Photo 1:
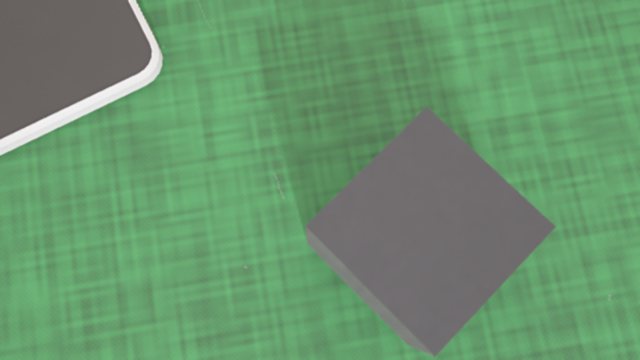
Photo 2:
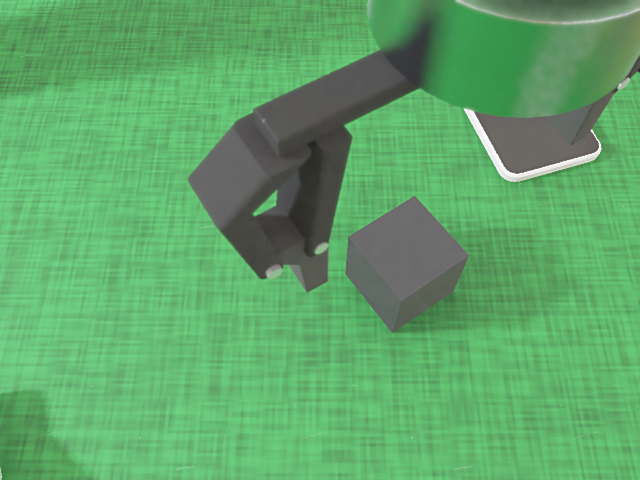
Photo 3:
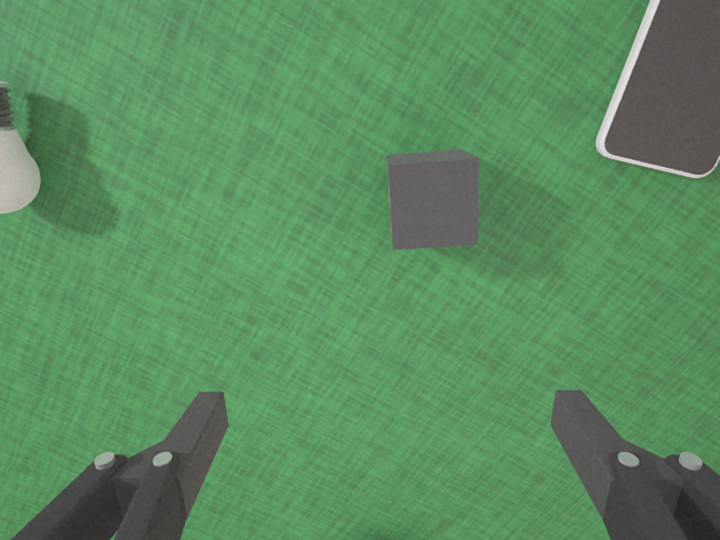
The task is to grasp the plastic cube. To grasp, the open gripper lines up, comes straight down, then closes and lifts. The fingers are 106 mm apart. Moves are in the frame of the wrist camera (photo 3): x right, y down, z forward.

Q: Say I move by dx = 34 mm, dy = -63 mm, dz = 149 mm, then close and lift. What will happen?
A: It slips out as the fingers close.

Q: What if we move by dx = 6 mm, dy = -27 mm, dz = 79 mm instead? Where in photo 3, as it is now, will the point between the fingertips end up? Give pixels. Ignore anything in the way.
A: [389, 306]

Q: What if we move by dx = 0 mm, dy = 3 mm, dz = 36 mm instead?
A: [382, 388]

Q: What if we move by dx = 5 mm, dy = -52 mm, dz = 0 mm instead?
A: [402, 248]

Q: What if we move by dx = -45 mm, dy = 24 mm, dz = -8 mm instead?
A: [244, 496]

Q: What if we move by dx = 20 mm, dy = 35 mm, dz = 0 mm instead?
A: [448, 517]

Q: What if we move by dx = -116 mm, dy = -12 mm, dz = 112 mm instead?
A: [171, 328]

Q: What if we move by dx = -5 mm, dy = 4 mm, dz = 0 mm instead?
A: [372, 420]

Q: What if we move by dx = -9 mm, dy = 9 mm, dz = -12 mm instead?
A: [361, 450]
